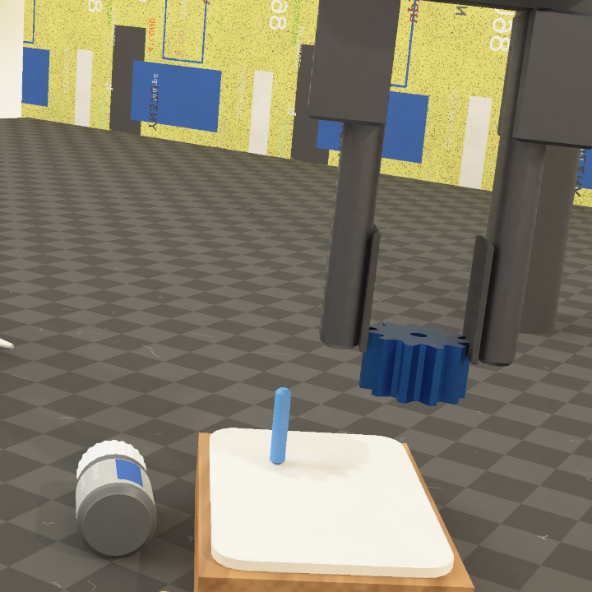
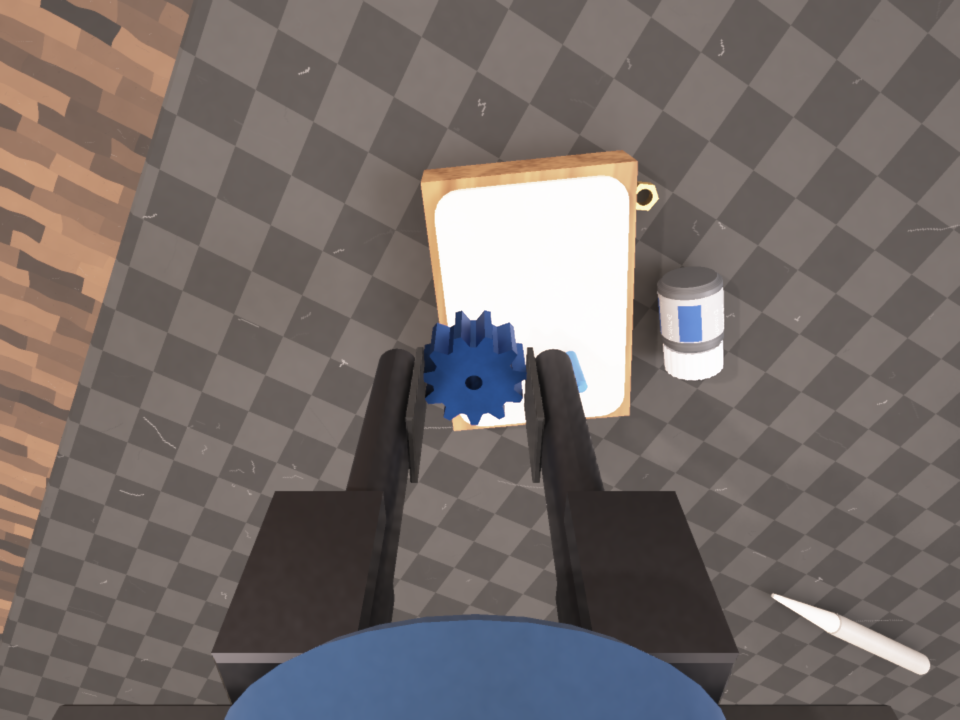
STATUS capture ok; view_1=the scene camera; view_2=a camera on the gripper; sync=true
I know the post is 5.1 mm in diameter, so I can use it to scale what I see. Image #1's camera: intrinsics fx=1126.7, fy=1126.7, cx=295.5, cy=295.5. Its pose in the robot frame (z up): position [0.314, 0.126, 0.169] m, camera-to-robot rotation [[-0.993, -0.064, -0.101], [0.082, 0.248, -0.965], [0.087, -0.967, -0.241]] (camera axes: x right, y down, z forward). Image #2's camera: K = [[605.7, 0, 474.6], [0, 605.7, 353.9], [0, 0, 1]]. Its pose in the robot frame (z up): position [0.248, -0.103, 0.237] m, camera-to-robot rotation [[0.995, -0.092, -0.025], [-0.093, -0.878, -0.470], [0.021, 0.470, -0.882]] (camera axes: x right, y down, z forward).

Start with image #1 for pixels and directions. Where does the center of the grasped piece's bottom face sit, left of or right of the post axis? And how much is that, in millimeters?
39.9 mm right

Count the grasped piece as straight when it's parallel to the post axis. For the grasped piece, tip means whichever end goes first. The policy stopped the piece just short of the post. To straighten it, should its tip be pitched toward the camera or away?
Its tip should be pitched away from the camera.

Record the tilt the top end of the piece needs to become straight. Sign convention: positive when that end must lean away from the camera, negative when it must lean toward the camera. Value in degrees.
-3.4°

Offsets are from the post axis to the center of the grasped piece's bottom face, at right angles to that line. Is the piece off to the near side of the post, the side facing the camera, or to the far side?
near

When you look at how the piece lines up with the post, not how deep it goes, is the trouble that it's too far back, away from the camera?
No
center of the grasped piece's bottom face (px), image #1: (411,390)
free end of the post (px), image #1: (283,388)
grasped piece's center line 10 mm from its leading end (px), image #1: (415,358)
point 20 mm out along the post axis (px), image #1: (288,329)
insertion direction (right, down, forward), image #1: [-0.09, 0.97, 0.24]
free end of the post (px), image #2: (581,388)
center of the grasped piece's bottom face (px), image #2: (473,353)
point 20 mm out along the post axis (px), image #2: (592,420)
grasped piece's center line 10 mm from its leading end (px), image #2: (473,369)
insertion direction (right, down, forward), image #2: [-0.02, -0.47, 0.88]
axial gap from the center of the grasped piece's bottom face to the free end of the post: 9.9 mm
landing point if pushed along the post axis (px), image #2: (473,339)
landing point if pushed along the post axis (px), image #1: (407,420)

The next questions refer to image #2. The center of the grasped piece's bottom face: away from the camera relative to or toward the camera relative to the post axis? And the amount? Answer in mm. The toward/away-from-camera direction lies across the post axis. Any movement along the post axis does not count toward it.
28.0 mm toward

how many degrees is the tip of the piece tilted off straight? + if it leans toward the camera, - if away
+3.0°

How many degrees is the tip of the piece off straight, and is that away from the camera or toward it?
3.0°, toward the camera

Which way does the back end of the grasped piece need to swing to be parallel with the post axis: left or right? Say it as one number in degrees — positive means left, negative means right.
-1.9

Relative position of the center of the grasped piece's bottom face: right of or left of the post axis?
left
